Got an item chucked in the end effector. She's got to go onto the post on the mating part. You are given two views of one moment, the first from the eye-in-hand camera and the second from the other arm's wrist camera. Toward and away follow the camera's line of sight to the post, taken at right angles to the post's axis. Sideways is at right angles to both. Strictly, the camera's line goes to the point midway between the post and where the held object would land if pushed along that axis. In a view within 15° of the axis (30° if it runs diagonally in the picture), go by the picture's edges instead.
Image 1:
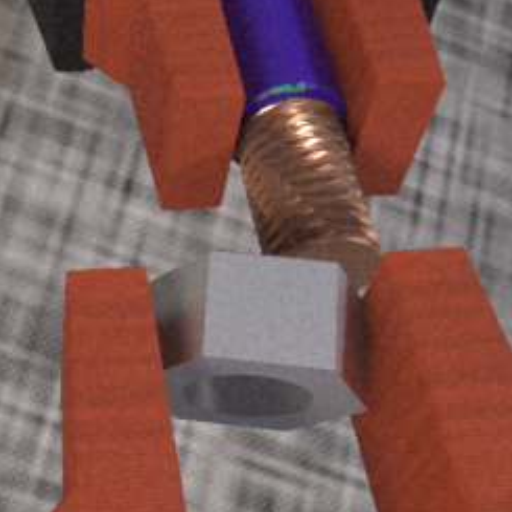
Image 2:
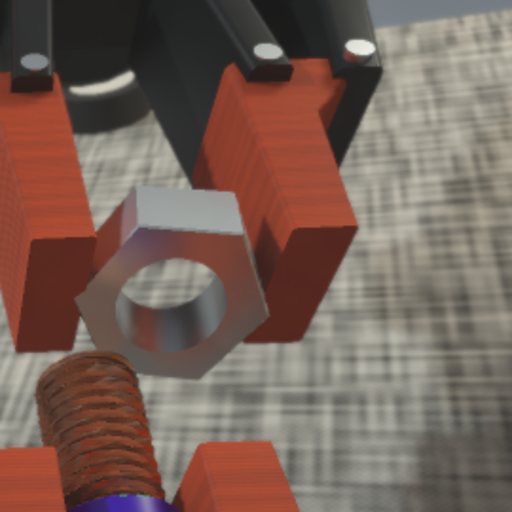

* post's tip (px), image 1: (326, 274)
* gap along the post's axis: 8.2 mm
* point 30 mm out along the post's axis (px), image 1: (380, 467)

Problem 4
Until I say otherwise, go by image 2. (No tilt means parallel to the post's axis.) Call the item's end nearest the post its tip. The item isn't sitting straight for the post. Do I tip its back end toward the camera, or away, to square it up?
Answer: Toward

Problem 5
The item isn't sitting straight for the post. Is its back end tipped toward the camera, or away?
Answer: Away
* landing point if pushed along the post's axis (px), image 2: (180, 347)
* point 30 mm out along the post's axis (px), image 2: (59, 251)
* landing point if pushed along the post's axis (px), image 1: (241, 247)
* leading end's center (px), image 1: (253, 297)
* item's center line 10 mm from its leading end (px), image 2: (167, 275)
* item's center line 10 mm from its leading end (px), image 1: (248, 369)

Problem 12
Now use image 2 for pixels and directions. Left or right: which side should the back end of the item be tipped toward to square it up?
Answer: Left

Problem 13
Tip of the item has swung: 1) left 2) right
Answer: 1
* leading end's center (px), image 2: (170, 307)
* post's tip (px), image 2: (84, 382)

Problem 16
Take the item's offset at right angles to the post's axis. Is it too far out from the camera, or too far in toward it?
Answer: Too far in toward the camera, 2.2 mm.

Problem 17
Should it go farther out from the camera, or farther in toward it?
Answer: Farther out from the camera, 2.2 mm.

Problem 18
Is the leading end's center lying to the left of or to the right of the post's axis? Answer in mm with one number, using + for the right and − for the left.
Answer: 14.7

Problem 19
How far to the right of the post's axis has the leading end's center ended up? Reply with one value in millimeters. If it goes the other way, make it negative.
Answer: 14.7

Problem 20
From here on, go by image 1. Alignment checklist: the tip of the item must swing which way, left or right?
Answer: left

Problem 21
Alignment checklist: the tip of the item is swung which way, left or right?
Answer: right
